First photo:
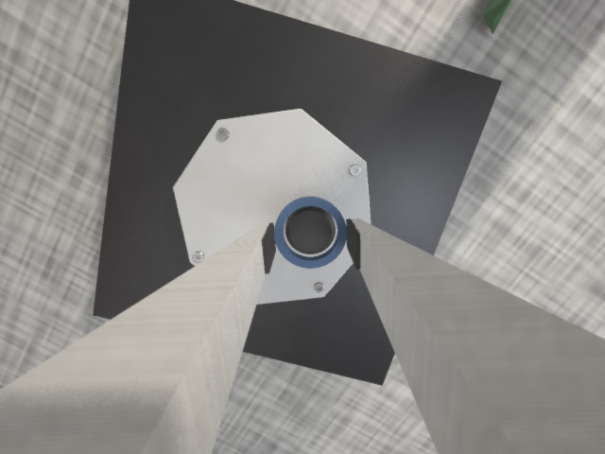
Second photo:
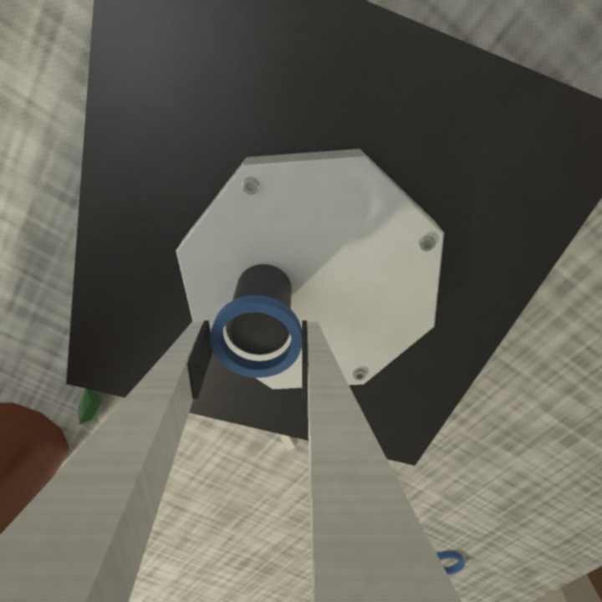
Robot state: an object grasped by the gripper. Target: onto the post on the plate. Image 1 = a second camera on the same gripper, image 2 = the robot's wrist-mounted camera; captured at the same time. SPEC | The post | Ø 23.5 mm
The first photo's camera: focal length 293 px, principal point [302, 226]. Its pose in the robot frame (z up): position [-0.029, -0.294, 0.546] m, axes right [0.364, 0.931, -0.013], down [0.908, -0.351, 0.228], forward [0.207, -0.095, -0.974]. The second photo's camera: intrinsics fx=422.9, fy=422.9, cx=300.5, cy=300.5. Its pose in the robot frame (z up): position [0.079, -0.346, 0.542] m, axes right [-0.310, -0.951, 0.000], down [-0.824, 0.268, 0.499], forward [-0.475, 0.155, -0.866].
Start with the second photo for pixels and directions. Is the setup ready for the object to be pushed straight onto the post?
Yes. It's lined up and straight, so slide it straight on.
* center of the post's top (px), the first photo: [310, 231]
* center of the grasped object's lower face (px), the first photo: [310, 231]
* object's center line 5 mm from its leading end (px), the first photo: [310, 233]
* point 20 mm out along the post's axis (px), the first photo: [311, 243]
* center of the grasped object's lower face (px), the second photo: [257, 333]
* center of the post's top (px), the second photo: [257, 332]
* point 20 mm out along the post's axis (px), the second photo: [251, 367]
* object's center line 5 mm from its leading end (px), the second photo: [256, 341]
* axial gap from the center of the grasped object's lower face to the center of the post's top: 0 mm
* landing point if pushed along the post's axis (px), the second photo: [257, 333]
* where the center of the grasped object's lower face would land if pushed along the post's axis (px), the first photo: [310, 231]
